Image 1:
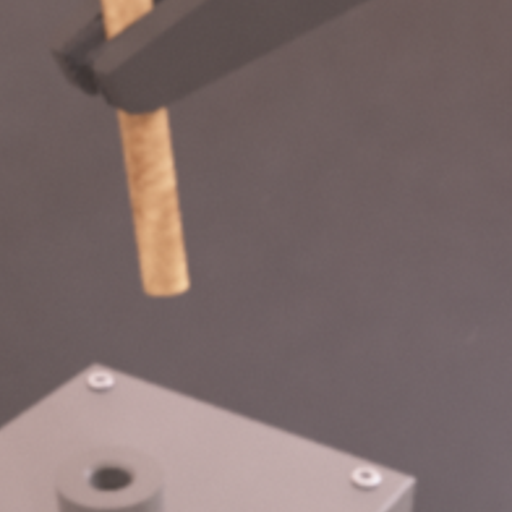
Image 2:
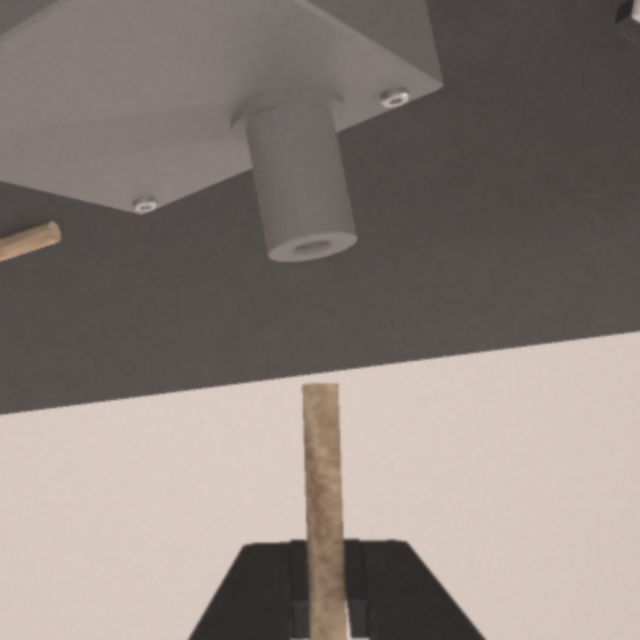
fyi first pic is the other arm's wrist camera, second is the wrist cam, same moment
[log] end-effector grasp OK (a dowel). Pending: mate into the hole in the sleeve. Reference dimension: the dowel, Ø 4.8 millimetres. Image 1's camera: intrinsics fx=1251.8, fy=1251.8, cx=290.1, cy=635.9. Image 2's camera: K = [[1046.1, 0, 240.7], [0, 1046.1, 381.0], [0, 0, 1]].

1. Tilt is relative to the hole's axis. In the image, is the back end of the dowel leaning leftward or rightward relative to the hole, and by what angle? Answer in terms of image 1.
Leftward, 5.4°
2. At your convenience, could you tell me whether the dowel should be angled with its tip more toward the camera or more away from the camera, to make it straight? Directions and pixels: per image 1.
Away
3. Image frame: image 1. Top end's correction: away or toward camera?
toward
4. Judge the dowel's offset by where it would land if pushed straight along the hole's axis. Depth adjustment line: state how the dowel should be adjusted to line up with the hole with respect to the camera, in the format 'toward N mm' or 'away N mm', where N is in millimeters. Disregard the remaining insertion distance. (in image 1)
toward 6 mm
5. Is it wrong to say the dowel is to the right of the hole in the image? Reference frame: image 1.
No
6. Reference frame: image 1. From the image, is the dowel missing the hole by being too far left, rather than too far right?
No
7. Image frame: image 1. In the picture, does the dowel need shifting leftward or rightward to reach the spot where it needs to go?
It needs shifting leftward.
